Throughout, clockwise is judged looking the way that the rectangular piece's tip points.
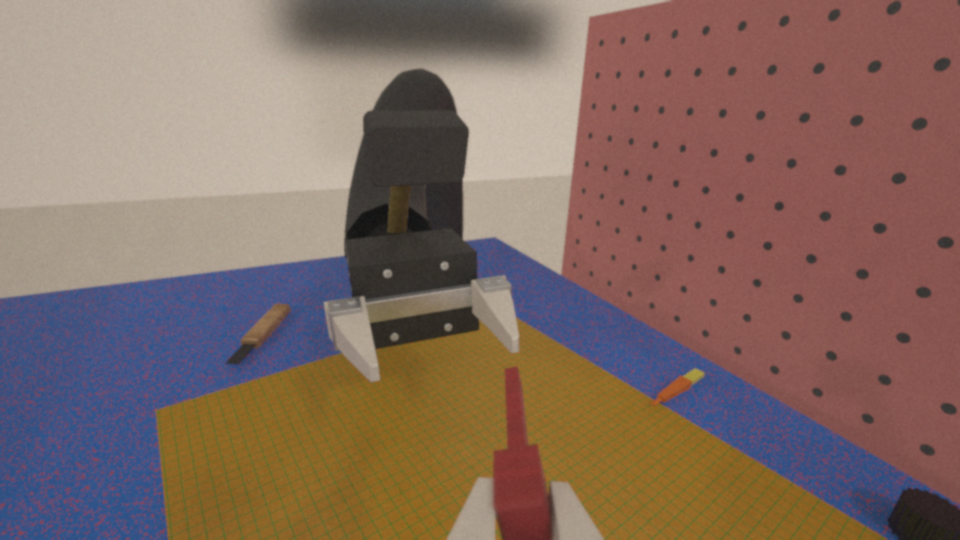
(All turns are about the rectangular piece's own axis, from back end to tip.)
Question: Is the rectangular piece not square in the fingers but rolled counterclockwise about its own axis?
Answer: yes
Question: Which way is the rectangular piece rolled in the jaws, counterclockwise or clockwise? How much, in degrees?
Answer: counterclockwise, 14.9°
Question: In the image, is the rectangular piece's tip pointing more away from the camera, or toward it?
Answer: away
